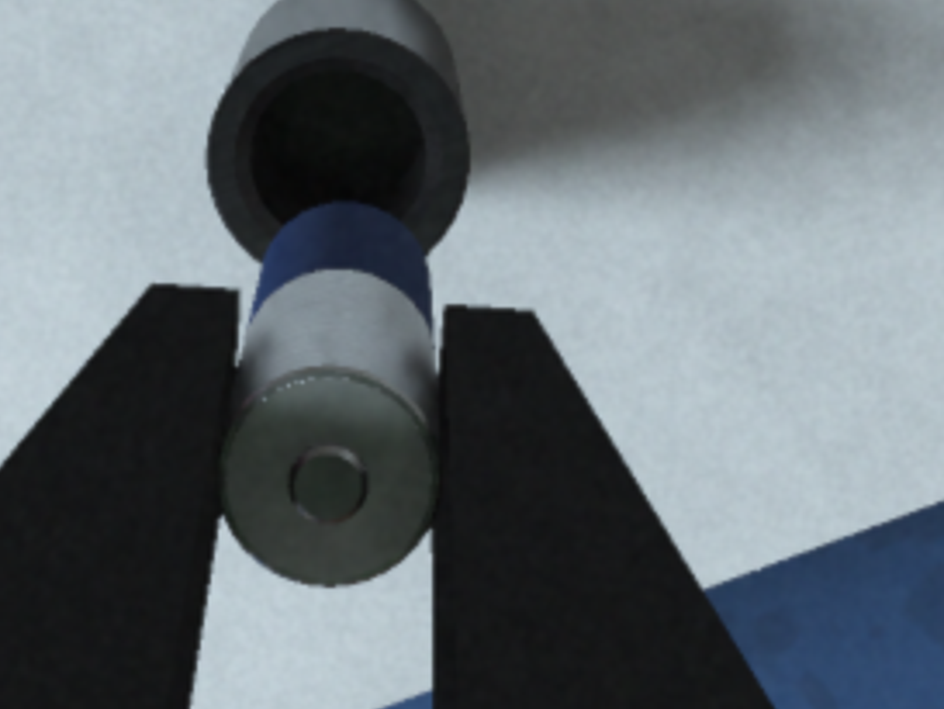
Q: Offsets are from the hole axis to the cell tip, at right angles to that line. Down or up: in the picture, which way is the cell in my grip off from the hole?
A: down
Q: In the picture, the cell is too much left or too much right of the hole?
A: Too much right
